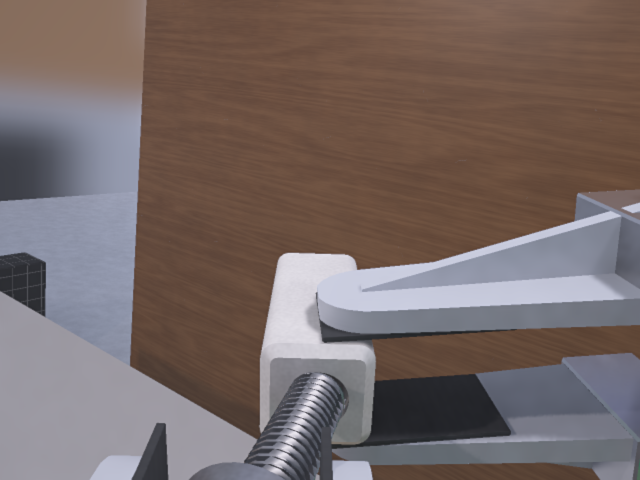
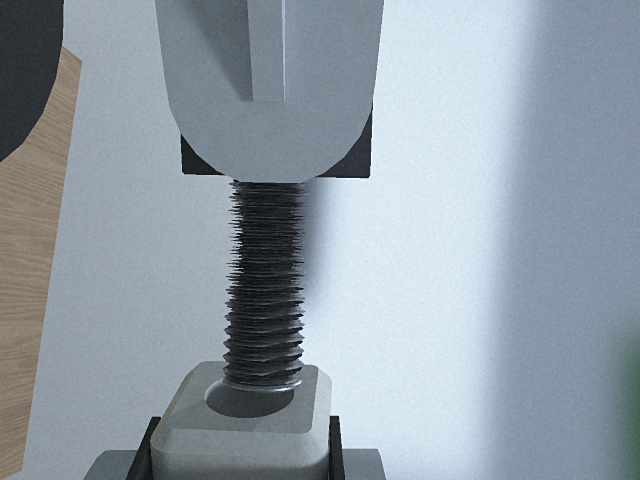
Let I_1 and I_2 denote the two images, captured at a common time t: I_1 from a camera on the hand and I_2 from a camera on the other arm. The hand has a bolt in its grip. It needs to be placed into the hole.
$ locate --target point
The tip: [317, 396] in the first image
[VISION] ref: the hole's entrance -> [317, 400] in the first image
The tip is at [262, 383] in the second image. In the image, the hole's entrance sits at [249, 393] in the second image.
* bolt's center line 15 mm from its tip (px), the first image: [290, 450]
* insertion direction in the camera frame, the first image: [-0.01, -0.29, 0.96]
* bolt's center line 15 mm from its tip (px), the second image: [266, 260]
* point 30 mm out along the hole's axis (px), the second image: [244, 146]
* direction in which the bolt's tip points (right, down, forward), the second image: [-0.03, 1.00, -0.01]
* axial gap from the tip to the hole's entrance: 1.4 mm
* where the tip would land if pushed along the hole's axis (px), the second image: [262, 393]
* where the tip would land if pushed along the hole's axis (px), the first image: [317, 392]
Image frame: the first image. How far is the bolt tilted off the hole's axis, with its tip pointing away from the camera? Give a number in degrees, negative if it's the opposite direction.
1
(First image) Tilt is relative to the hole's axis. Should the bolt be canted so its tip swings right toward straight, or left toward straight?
Left
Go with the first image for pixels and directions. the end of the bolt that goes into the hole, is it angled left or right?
right
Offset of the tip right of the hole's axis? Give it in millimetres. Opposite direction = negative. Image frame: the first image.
0.0
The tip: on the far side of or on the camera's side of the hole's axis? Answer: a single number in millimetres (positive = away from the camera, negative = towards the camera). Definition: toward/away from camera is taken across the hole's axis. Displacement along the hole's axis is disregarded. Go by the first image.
-1.6
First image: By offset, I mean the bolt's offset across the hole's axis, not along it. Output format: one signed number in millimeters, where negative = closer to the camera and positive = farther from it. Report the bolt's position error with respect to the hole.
-1.6
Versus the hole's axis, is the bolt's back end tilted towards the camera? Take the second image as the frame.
no
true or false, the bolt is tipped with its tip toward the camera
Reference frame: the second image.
true
